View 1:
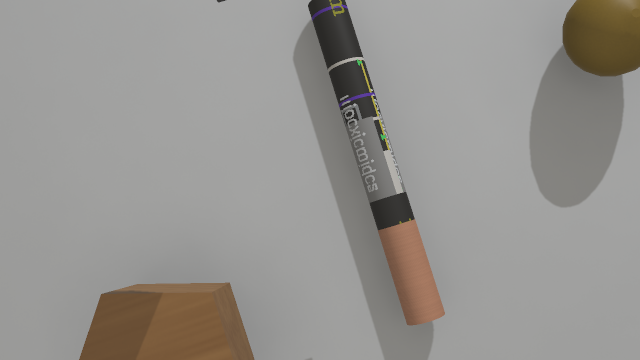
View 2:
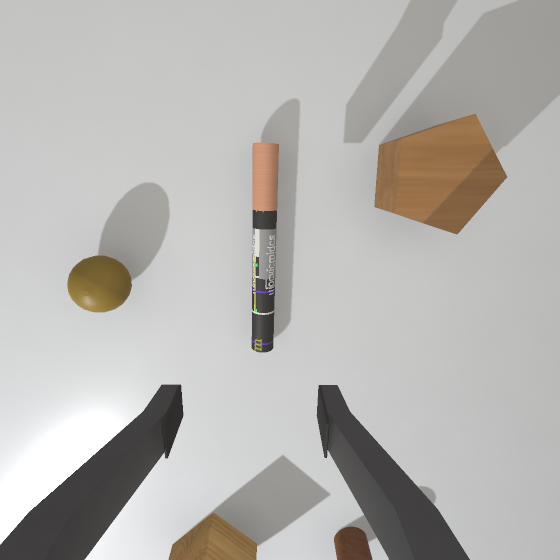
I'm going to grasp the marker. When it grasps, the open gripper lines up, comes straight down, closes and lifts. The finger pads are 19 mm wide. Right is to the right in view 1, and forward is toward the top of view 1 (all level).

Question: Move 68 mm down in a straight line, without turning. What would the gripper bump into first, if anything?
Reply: Nothing
